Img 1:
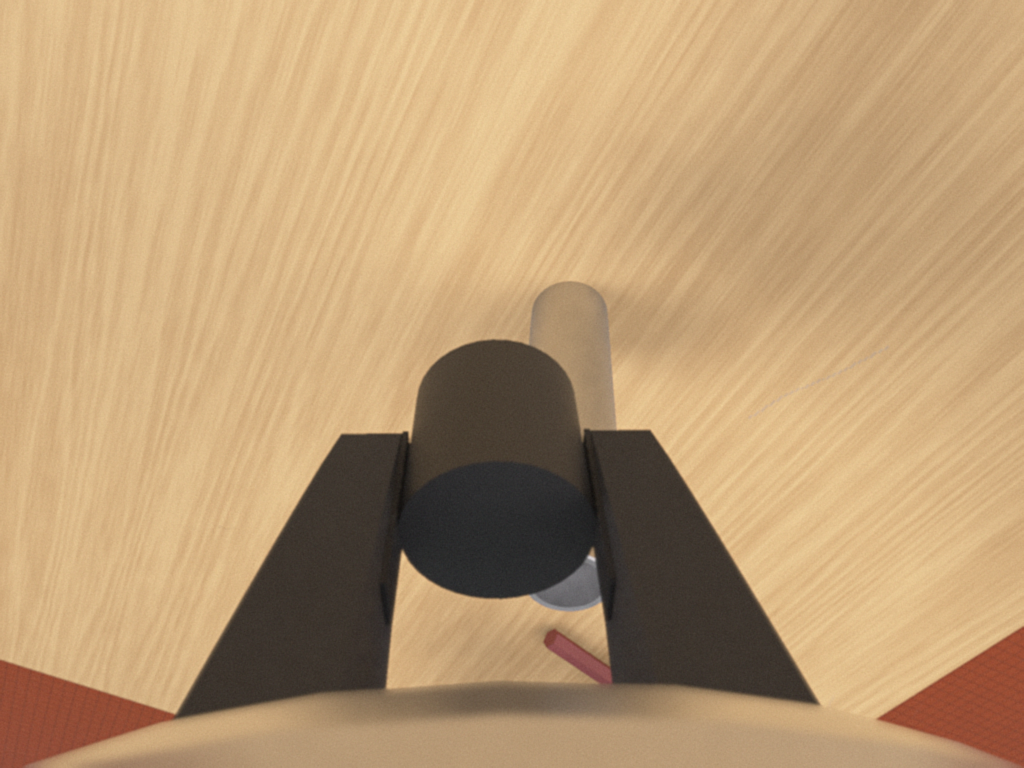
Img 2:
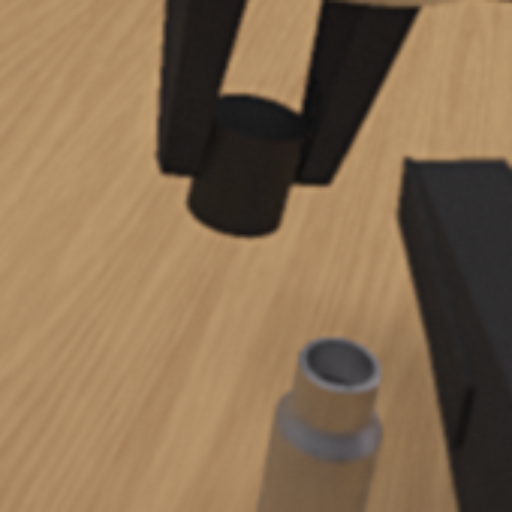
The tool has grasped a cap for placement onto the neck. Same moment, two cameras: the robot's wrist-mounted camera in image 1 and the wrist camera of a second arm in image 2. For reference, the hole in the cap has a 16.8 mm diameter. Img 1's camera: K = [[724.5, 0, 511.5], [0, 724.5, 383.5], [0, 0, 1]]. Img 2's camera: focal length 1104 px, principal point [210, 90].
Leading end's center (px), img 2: [233, 211]
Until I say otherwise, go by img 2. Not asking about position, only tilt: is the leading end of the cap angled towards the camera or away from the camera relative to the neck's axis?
Towards
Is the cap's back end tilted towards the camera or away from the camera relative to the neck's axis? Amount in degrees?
Away, 2.1°
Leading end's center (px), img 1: [496, 405]
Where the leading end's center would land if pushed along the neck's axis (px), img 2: [230, 234]
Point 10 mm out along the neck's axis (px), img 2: [349, 318]
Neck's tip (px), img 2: [340, 362]
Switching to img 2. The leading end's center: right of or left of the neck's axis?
Left
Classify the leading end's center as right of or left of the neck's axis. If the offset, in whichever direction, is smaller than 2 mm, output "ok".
Left
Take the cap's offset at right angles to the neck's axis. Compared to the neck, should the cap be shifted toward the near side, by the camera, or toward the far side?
Toward the near side, 35.2 mm.
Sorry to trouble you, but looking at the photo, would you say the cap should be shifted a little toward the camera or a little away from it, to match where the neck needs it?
toward
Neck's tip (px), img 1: [567, 583]
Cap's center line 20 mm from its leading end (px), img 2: [254, 128]
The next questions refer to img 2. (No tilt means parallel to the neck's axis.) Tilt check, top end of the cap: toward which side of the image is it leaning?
Right
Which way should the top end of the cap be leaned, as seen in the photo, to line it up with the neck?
Left
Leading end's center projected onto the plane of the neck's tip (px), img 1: [499, 379]
